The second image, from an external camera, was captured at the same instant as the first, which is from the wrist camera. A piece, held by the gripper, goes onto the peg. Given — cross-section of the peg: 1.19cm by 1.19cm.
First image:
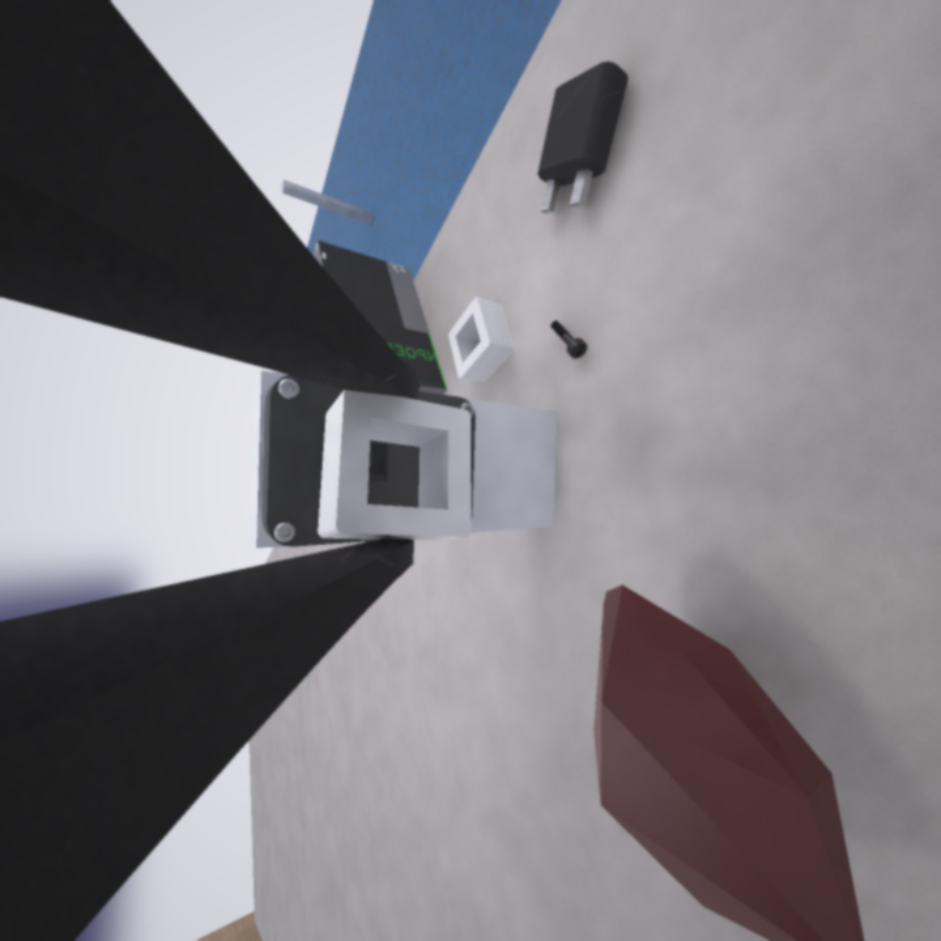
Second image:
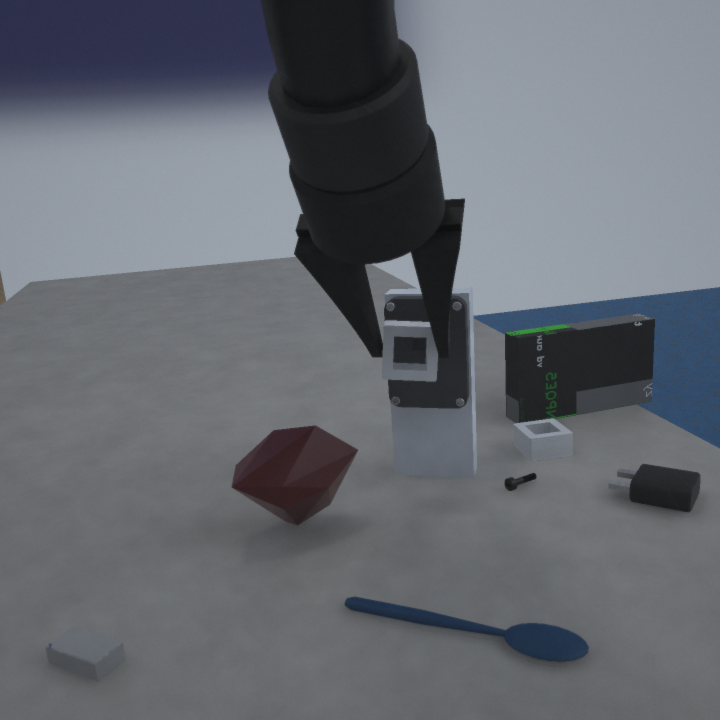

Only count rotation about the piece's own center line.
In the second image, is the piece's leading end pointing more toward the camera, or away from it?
Away

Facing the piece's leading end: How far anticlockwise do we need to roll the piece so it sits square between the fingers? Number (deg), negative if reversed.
-4.8
